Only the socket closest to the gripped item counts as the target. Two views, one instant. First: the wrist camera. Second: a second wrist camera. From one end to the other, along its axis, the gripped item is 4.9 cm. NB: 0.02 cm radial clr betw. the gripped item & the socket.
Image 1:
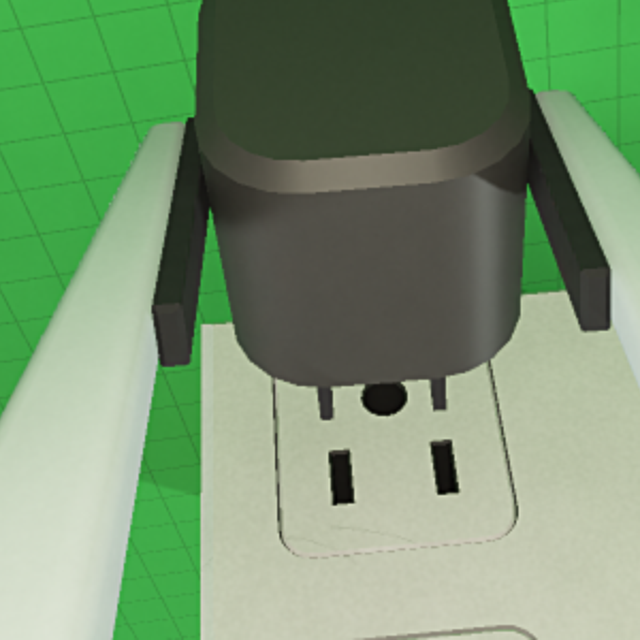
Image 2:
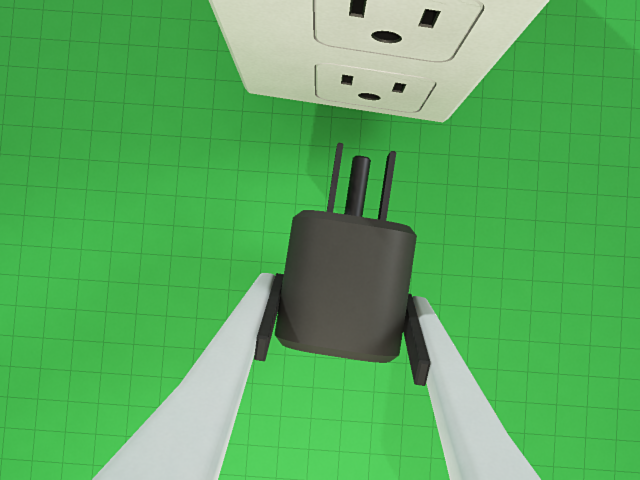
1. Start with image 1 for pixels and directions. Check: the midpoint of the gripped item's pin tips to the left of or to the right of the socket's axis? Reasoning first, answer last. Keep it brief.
Tip at [378, 357], socket at [388, 435]
Gap along the axis ≈ 15.9 mm
Pushed straight in, it lands at [383, 432]
Its miss has a component of 5.1 px left
Scale that way ≈ 7.97 px/mm
Offset = 5.1 / 7.97 = 0.6 mm
=> left

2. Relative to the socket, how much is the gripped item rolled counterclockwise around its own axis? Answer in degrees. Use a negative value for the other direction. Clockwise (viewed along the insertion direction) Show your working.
Across its tip, its midline runs from [317, 362] to [438, 352]
Matched to the socket, that would run from [317, 362] to [438, 351]
So it's rolled about 1° clockwise
=> -1
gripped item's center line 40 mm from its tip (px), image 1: [360, 109]
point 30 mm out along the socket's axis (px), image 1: [378, 284]
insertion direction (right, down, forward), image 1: [0.06, 0.72, 0.69]
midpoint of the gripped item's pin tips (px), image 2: [364, 153]
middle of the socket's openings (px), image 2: [371, 90]
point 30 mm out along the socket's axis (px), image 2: [353, 208]
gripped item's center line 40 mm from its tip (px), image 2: [340, 311]
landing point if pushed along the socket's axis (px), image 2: [373, 91]
